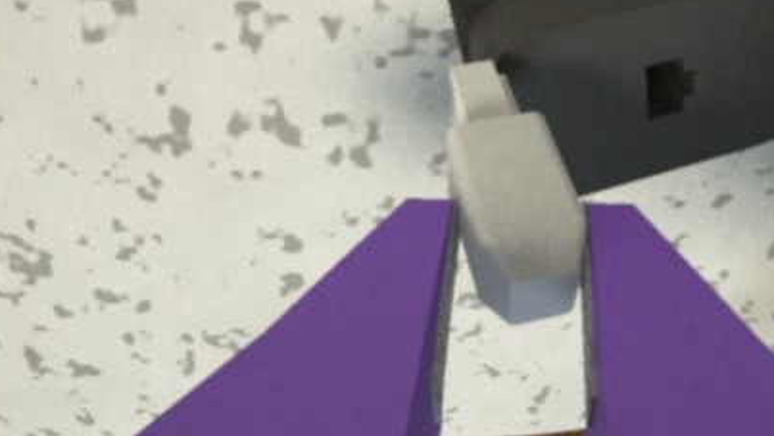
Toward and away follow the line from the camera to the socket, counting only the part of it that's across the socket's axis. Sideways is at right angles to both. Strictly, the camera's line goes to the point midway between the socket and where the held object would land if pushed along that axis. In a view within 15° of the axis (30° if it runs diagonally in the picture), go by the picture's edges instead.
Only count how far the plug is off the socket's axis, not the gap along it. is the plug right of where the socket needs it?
no

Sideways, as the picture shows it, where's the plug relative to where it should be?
Too far left

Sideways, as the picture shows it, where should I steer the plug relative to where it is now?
Further right

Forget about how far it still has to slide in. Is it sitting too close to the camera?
Yes

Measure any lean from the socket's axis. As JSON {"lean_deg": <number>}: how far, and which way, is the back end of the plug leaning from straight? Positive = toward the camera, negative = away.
{"lean_deg": -8.2}

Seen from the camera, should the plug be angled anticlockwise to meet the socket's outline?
Yes
